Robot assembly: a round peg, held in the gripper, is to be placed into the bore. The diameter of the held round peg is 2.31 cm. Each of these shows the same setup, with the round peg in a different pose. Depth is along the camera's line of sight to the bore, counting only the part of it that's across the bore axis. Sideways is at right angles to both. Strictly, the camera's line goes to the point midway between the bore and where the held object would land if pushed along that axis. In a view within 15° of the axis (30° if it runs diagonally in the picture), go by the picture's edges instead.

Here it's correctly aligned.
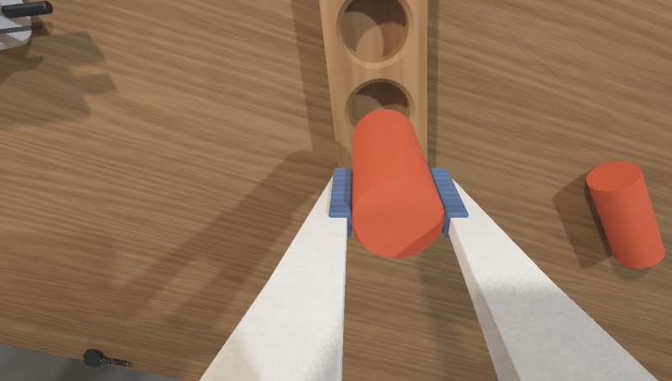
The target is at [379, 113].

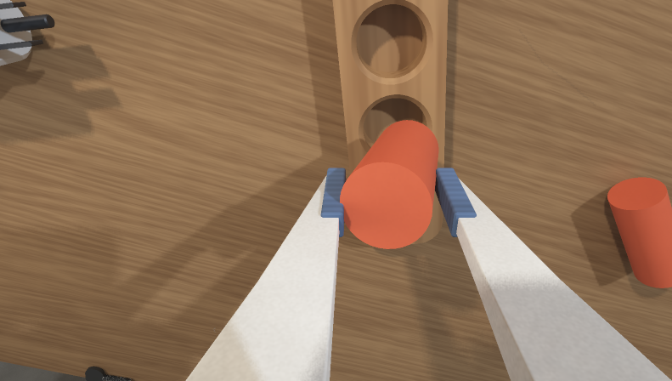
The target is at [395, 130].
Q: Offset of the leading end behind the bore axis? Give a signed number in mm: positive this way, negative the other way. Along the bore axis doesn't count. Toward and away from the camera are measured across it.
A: 1
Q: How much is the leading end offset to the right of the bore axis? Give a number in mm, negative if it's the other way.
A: 3
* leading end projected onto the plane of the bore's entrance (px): [401, 131]
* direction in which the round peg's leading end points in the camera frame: [0.22, -0.32, 0.92]

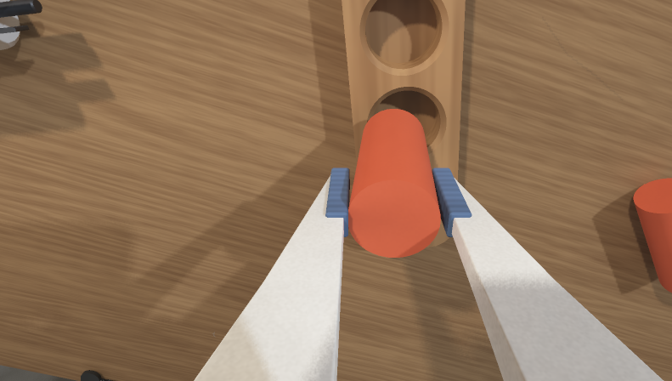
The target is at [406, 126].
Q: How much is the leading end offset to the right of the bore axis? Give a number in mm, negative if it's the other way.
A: -6
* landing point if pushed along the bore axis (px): [391, 129]
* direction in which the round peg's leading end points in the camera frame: [0.08, -0.46, 0.88]

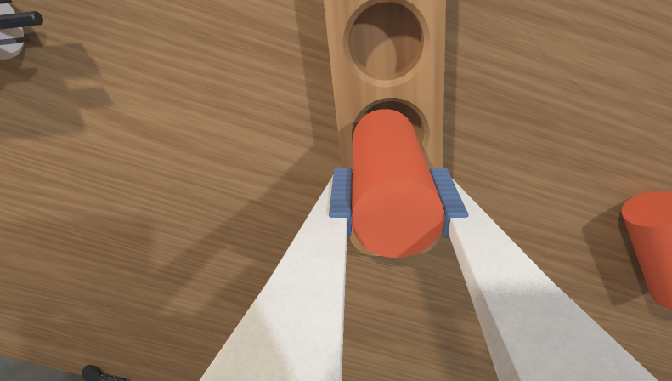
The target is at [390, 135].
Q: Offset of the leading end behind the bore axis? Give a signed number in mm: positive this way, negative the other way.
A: -3
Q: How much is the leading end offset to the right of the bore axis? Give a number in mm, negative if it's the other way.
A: -2
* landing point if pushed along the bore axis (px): [383, 129]
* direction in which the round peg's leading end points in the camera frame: [0.00, -0.46, 0.89]

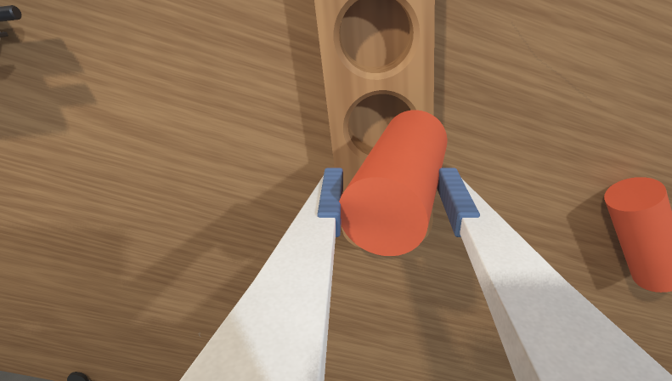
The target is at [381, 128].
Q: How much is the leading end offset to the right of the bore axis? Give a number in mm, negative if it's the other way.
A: 11
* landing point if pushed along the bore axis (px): [410, 127]
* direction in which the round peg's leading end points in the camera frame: [0.29, -0.44, 0.85]

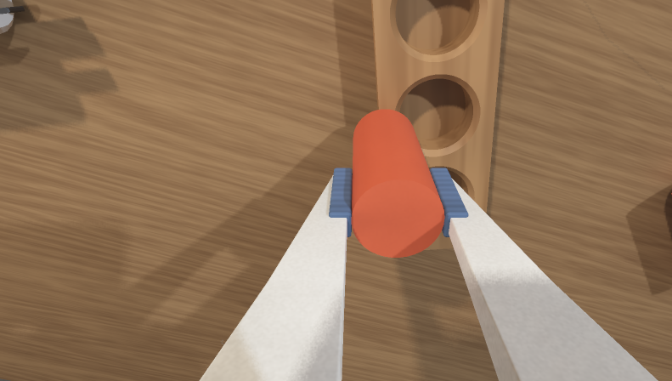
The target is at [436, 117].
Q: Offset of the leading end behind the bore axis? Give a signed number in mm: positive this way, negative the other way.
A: 1
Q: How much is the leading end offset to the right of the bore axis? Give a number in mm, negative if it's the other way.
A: -21
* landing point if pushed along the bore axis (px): [384, 138]
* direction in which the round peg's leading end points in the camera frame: [0.00, -0.46, 0.89]
